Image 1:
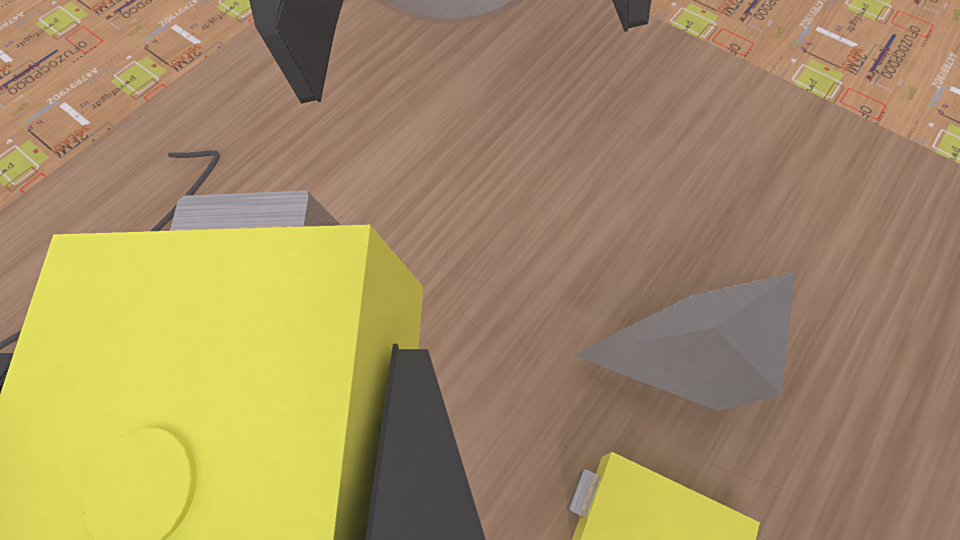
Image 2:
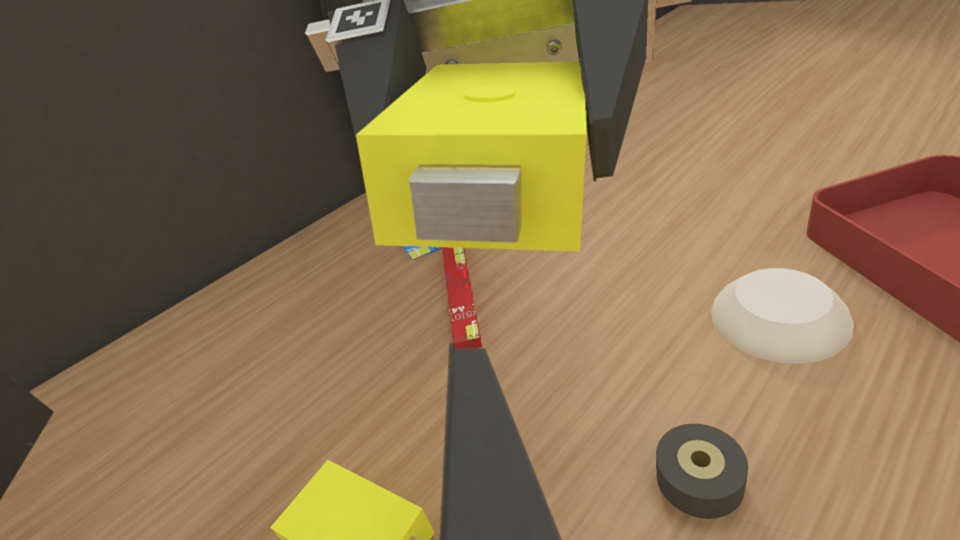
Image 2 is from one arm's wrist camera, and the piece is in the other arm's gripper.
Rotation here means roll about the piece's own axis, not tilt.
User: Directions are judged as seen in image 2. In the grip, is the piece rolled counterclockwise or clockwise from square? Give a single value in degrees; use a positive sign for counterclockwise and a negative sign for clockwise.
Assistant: -8
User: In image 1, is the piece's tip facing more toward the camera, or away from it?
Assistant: Away
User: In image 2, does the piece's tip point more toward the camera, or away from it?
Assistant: Toward
